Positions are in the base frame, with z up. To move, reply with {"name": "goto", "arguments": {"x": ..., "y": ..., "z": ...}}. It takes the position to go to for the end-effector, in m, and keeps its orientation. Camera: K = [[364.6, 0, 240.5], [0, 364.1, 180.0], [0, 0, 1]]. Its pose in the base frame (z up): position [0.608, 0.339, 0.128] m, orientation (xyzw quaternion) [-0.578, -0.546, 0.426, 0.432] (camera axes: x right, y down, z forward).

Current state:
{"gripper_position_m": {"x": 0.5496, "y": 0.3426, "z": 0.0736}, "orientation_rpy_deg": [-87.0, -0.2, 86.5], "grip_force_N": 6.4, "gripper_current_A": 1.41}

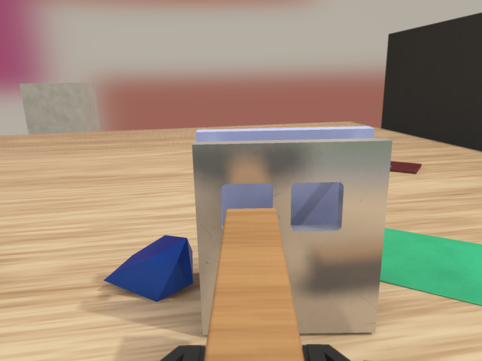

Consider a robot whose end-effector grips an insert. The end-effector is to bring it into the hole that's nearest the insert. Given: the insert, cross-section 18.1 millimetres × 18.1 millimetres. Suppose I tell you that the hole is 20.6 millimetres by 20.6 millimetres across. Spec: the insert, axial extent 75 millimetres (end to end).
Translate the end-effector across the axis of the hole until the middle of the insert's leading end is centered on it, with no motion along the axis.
{"name": "goto", "arguments": {"x": 0.5495, "y": 0.3412, "z": 0.0772}}
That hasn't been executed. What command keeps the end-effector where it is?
{"name": "goto", "arguments": {"x": 0.5496, "y": 0.3426, "z": 0.0736}}
